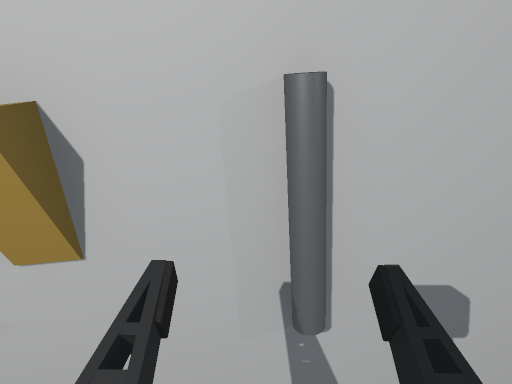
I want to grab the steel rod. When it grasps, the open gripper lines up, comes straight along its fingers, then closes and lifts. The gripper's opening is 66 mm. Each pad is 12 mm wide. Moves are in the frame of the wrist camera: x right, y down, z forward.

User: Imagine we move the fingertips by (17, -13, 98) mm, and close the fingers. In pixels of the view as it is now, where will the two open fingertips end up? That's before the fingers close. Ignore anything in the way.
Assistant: (239, 213) and (346, 215)

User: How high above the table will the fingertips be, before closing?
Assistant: 7 mm

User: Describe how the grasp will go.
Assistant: It's held firmly, and lifts cleanly.

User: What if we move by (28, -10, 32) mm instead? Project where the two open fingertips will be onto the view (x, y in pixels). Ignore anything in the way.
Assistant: (258, 231) and (412, 234)

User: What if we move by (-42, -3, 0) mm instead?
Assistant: (49, 260) and (247, 264)

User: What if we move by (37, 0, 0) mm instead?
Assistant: (288, 270) and (482, 274)

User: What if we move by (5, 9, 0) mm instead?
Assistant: (192, 298) and (388, 301)
